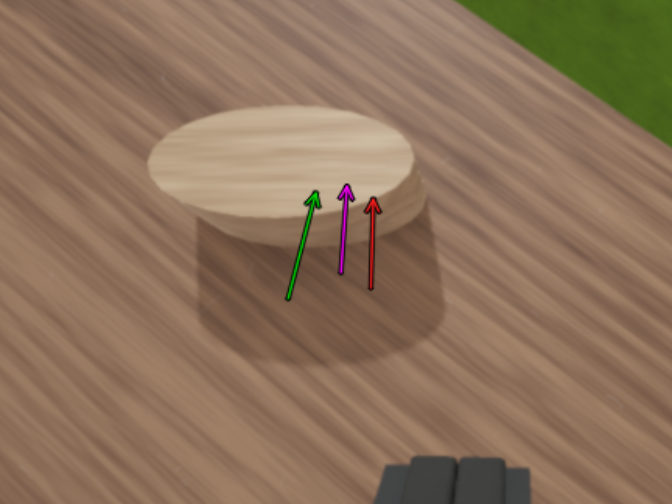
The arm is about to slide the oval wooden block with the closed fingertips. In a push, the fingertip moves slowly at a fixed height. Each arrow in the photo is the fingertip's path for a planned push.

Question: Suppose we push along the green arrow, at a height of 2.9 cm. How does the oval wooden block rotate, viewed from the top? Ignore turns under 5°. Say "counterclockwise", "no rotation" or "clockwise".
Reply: counterclockwise
